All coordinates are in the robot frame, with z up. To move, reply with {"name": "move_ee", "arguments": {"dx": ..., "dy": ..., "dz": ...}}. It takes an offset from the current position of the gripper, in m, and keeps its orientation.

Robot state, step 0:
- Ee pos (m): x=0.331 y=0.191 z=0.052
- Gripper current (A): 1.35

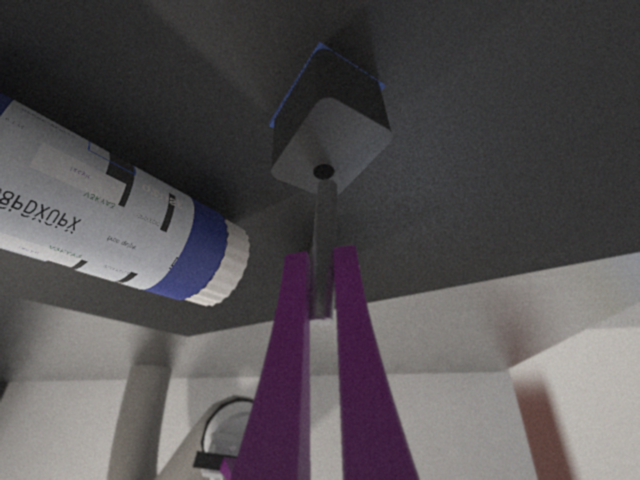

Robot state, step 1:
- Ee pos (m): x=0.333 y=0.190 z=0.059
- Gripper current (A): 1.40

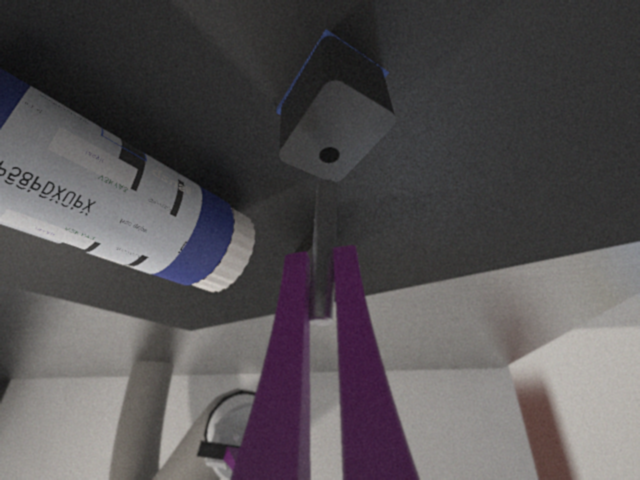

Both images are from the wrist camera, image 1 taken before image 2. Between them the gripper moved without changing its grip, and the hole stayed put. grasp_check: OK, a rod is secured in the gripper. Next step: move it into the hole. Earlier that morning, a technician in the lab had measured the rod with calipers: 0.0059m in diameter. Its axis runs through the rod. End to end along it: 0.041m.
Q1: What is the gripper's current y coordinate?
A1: 0.190
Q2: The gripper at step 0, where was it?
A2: x=0.331 y=0.191 z=0.052
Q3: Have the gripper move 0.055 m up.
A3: {"name": "move_ee", "arguments": {"dx": 0.000, "dy": 0.000, "dz": 0.055}}
